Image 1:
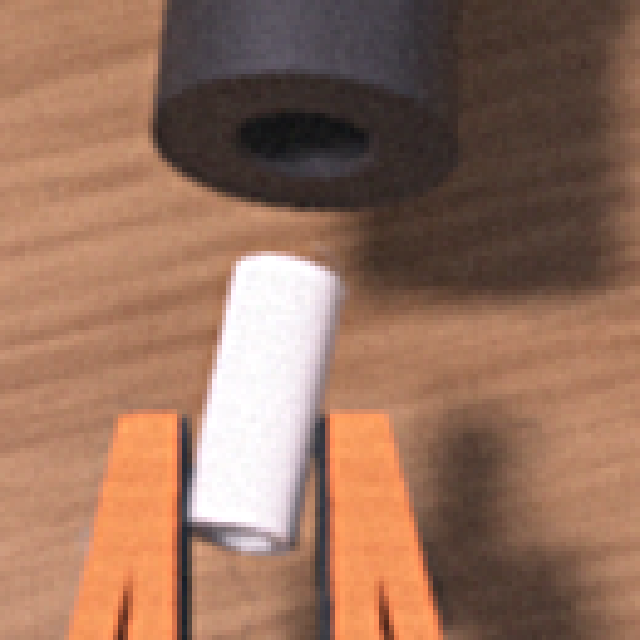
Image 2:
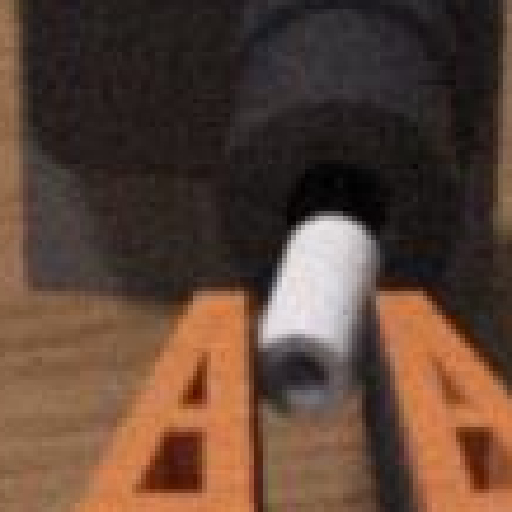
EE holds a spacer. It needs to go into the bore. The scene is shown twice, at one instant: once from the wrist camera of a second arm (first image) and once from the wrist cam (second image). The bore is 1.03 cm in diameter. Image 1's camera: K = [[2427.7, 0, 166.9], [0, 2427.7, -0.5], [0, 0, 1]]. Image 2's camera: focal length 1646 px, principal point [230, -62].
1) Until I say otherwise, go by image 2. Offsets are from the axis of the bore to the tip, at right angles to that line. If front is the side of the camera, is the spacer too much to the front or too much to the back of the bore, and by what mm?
Too much to the front, 1 mm.

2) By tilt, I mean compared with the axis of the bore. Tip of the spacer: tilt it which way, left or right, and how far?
6° to the left

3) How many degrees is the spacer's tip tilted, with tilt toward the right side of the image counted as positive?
6°
